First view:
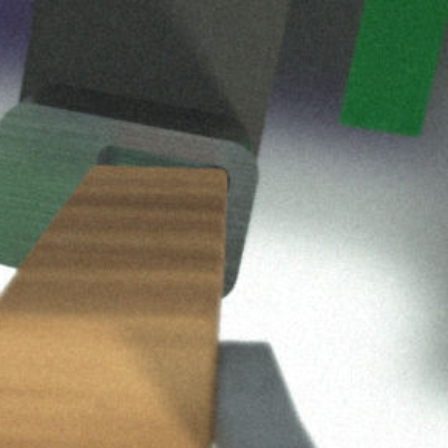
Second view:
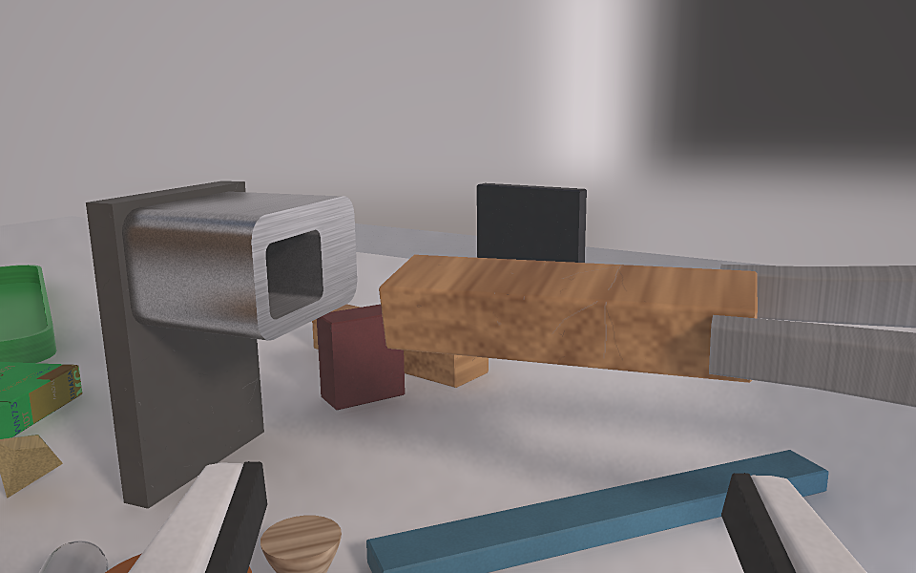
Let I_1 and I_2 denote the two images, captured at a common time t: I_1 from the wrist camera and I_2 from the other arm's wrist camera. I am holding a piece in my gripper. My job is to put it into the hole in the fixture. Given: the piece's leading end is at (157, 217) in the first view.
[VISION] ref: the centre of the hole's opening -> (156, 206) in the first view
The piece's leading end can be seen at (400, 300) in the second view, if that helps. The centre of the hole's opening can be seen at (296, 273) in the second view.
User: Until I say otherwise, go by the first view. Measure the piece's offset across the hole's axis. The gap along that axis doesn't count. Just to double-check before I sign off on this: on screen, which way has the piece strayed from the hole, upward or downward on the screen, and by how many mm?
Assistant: Upward, 5.1 mm
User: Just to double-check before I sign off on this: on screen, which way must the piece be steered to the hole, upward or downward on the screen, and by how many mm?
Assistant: Downward, 5.1 mm
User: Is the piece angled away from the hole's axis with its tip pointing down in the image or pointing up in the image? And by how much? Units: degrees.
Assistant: 0.4° up
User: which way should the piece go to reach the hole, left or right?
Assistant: left
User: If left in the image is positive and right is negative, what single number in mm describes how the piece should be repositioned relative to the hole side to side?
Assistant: +1.5 mm
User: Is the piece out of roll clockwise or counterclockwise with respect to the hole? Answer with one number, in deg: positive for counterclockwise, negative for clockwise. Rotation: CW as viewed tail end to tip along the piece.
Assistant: 9.6
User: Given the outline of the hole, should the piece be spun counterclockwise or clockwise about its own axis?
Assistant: clockwise
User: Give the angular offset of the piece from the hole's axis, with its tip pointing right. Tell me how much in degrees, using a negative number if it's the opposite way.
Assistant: 1.9
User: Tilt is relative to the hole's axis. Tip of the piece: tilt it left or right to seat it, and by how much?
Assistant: Left by 1.9°
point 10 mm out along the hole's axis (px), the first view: (154, 215)
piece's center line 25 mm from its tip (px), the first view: (147, 248)
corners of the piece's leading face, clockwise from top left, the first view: (92, 167), (224, 171), (221, 265), (92, 261)
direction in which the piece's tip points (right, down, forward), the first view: [0.04, -0.20, 0.98]
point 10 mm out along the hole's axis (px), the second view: (324, 275)
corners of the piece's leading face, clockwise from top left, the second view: (378, 287), (413, 255), (419, 310), (386, 347)
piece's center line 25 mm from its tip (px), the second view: (481, 305)
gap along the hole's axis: 35.6 mm
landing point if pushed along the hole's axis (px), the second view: (296, 290)
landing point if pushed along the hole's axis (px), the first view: (163, 183)
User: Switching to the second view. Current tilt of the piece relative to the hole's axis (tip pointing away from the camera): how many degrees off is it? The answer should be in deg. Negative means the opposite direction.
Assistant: -1.6
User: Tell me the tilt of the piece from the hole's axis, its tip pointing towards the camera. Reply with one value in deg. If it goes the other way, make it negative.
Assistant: 1.6
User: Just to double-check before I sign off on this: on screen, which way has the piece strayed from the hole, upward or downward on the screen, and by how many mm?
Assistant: Downward, 5.2 mm
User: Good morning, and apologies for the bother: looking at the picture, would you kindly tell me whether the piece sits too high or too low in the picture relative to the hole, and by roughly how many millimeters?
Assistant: Too low, by 5.2 mm
